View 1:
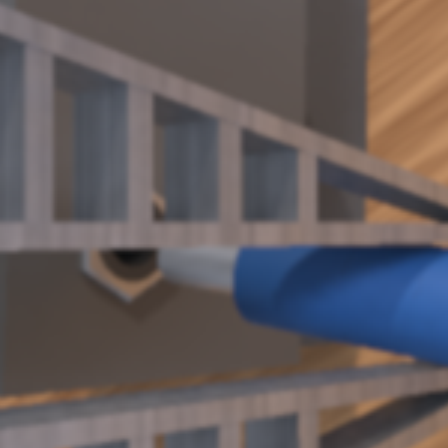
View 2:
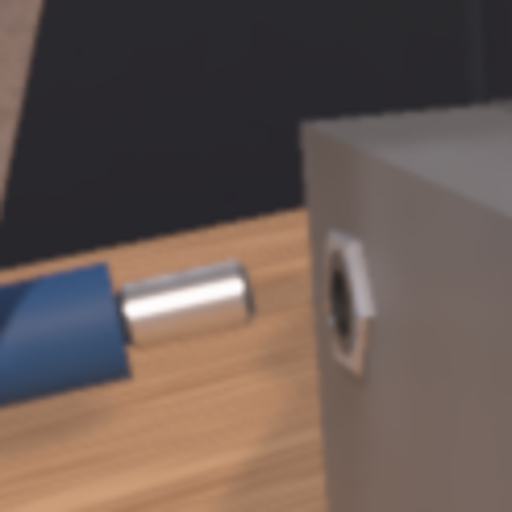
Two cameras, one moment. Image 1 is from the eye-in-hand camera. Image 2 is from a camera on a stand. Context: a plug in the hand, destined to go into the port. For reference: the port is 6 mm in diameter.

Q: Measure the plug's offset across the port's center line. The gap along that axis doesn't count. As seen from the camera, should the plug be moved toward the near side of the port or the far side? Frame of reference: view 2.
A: near
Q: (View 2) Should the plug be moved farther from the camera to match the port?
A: No
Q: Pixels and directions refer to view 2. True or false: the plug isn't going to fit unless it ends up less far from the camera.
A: True
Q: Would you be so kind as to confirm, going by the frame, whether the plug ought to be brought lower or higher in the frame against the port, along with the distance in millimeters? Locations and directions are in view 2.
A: Lower, 2 mm
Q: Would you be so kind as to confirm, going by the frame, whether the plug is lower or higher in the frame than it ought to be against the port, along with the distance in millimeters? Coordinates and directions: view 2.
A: Higher, 2 mm
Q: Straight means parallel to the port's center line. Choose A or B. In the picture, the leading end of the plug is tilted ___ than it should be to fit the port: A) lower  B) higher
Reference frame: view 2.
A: B
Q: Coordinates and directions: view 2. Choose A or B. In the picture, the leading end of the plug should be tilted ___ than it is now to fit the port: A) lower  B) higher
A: A
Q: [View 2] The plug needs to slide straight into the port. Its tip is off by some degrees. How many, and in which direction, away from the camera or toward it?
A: 9.7 degrees, toward the camera.
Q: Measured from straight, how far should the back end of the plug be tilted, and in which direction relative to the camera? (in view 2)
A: 9.7°, toward the camera
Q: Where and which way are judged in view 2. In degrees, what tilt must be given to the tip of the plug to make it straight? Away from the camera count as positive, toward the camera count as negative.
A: +9.7°
